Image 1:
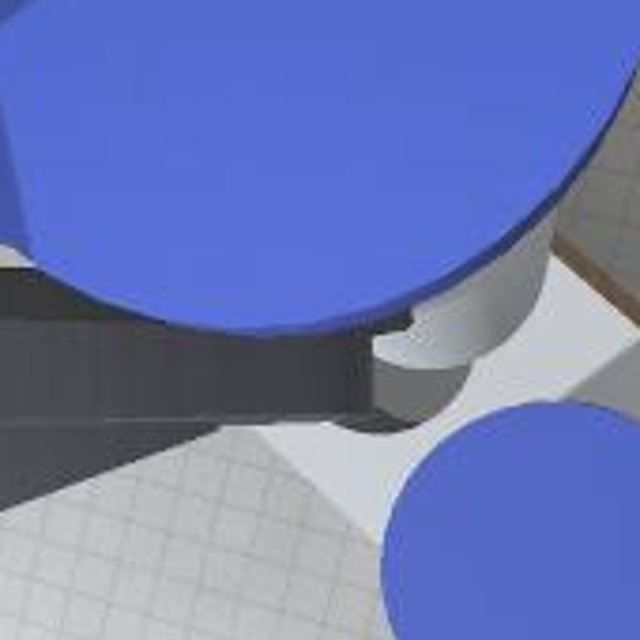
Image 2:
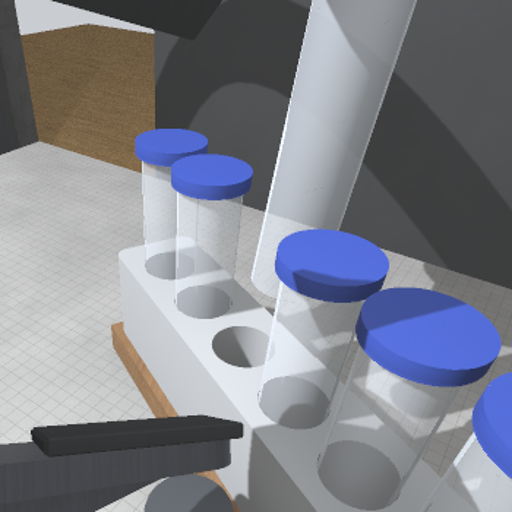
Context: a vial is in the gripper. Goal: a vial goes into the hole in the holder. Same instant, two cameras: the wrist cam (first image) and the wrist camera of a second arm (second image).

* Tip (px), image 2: (284, 283)
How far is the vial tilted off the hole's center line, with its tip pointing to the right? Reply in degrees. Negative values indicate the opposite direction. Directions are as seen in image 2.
-4
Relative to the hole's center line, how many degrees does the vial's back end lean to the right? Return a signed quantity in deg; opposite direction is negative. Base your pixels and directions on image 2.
4
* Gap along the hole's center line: 29.6 mm
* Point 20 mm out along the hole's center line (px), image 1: (352, 332)
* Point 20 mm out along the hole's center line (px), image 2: (248, 308)
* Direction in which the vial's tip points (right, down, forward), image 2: [-0.09, 0.74, 0.67]
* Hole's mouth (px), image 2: (243, 345)
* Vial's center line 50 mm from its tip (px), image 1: (394, 186)
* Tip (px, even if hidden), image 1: (431, 255)
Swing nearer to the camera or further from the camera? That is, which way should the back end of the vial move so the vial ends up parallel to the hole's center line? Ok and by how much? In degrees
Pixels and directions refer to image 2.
Nearer, 1 deg
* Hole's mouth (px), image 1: (378, 336)
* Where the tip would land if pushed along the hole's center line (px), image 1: (458, 272)
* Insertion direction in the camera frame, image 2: [-0.02, 0.74, 0.67]
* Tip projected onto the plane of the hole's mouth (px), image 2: (272, 340)
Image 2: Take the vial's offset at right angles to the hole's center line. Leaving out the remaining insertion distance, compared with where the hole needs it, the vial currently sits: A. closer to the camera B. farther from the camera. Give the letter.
B
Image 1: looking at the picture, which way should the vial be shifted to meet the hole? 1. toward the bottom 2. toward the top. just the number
1
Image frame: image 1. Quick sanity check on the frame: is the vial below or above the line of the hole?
Above
